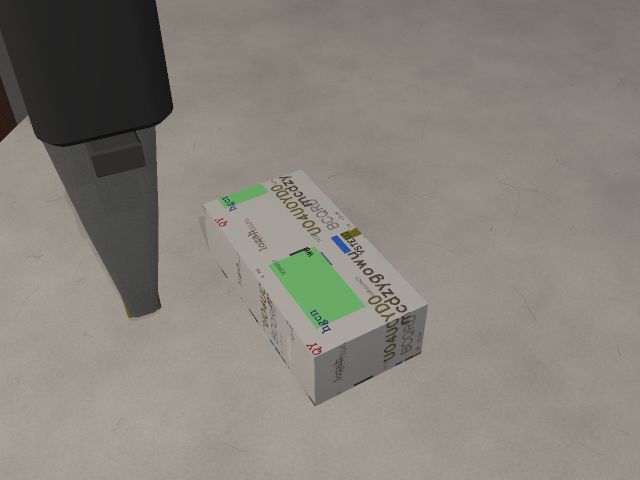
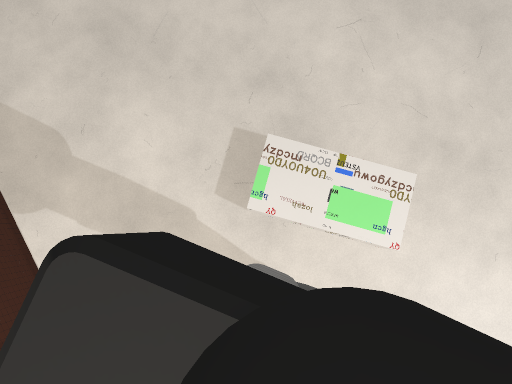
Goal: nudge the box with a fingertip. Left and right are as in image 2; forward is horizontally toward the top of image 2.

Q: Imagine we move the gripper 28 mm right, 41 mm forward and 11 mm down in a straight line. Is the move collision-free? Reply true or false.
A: false
